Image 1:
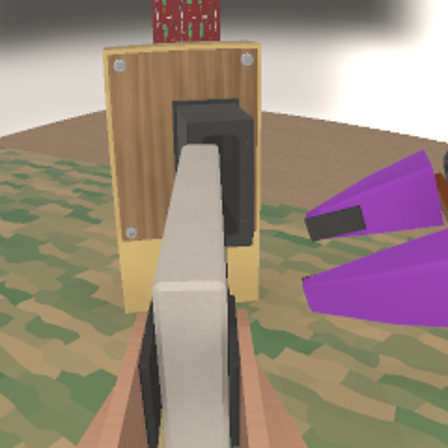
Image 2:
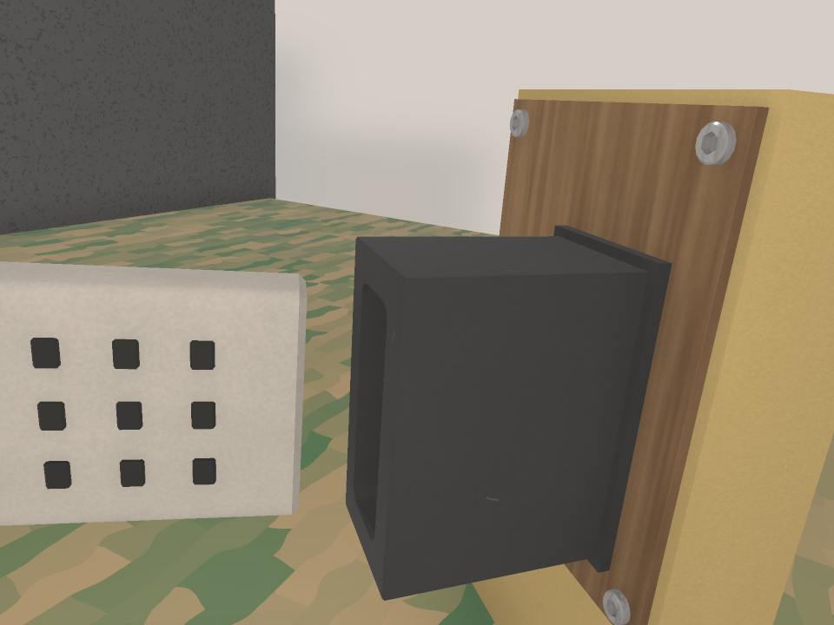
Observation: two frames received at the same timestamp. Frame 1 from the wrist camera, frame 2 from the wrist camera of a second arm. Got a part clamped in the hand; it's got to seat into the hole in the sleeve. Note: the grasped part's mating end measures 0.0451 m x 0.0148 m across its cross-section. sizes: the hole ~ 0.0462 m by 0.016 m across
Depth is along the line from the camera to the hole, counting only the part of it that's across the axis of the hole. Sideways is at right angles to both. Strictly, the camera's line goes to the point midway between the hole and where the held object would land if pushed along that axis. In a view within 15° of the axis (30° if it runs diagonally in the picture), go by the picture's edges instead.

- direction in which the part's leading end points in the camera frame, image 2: [0.98, 0.03, 0.20]
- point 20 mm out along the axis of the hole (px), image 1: (230, 201)
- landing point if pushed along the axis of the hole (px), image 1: (198, 189)
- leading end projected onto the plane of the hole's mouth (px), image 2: (354, 390)
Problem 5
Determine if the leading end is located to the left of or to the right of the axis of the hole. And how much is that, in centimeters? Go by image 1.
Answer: left, 0.96 cm
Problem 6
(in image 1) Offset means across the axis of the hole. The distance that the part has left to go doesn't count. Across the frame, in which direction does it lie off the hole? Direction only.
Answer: left
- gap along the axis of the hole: 1.03 cm
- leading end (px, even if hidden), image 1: (201, 196)
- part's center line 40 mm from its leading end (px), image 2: (73, 395)
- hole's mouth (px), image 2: (368, 413)
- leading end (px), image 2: (302, 395)
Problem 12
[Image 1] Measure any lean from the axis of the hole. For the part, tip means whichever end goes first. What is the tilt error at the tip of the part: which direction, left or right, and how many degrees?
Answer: Right, 7°
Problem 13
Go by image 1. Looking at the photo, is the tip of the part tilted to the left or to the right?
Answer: To the right.
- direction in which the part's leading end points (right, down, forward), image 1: [-0.02, -0.49, 0.87]
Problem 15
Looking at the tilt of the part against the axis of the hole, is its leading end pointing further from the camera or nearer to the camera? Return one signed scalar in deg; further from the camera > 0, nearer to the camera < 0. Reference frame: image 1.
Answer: 5
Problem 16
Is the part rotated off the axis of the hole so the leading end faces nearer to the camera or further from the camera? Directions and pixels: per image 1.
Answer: further
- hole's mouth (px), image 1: (221, 186)
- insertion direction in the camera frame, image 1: [-0.17, -0.51, 0.85]
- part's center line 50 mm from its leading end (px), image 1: (199, 241)
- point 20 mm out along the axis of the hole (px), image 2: (254, 424)
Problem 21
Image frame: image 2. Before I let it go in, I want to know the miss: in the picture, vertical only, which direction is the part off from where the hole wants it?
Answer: Up
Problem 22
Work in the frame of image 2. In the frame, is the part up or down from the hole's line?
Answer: It's up from the line in the frame.
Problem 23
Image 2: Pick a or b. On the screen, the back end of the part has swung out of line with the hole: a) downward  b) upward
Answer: b
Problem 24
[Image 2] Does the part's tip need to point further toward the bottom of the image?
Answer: No
